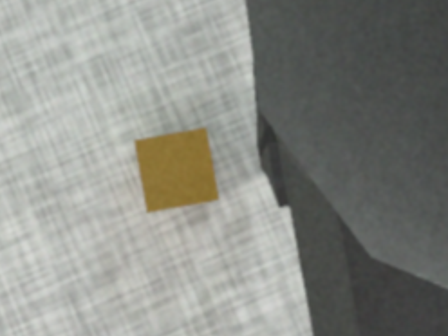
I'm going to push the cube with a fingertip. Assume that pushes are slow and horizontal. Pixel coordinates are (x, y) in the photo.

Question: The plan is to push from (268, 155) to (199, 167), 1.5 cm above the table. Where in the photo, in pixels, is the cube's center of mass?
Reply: (175, 172)

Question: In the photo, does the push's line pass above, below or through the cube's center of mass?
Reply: Through it

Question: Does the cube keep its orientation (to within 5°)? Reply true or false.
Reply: true
